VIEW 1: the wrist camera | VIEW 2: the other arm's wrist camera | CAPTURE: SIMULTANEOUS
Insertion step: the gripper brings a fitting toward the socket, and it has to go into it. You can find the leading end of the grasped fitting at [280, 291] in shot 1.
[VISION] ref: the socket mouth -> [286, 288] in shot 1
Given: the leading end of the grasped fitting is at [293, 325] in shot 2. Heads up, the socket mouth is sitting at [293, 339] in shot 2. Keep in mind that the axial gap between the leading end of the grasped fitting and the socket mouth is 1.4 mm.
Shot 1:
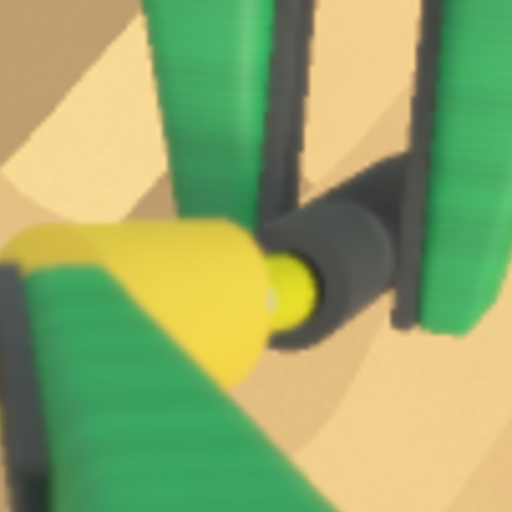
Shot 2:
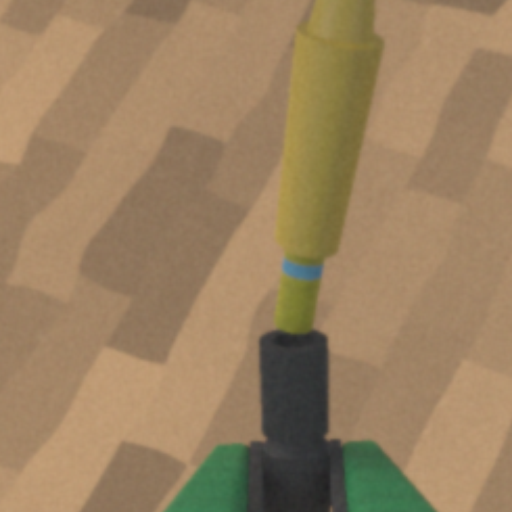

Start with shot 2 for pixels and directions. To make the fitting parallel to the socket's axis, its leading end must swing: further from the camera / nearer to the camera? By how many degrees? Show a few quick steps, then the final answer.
If it were straight, the fitting would be seen about 69° from end-on
It's seen about 67° from end-on
Its rear end leans 69 - 67 = 2° nearer to the camera, so its leading end points further from the camera
Final answer: nearer, 2 degrees
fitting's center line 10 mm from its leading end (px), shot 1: [198, 310]
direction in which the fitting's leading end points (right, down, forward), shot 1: [0.51, -0.10, 0.85]
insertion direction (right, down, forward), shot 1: [0.36, -0.17, 0.92]
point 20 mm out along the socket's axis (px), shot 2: [288, 121]
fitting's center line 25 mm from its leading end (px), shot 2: [338, 50]
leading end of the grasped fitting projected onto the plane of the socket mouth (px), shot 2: [293, 340]
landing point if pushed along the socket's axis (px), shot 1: [286, 287]
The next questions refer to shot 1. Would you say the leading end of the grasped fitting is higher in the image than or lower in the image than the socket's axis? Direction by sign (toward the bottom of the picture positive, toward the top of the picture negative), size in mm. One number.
0.0
